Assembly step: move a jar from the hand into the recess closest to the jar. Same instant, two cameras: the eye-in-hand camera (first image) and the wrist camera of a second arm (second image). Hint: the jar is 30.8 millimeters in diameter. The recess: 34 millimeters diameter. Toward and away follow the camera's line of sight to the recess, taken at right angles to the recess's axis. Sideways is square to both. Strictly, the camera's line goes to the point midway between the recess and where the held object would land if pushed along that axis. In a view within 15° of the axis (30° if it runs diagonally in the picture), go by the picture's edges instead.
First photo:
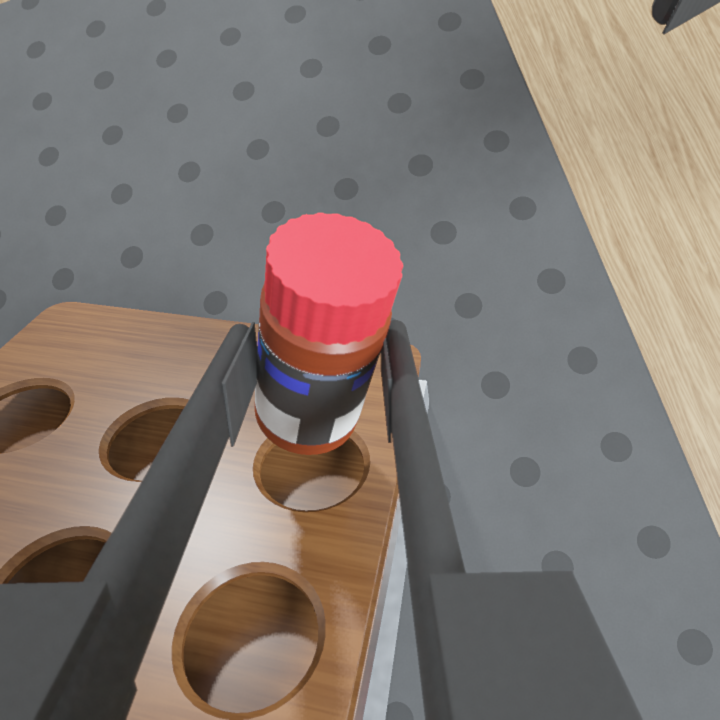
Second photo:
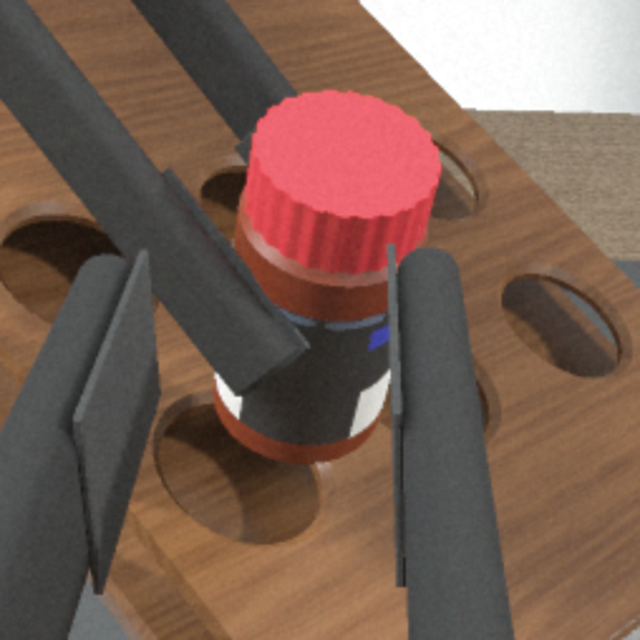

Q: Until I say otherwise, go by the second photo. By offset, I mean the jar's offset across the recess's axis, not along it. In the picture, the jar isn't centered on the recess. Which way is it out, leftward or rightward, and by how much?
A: Rightward, 1.7 mm
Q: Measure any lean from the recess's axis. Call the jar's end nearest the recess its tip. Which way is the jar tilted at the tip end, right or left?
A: Right
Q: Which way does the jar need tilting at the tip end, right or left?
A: Left
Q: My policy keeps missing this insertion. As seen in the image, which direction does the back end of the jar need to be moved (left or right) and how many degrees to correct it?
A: Right, 13.2 degrees
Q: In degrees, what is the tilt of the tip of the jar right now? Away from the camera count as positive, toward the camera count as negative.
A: +8.9°
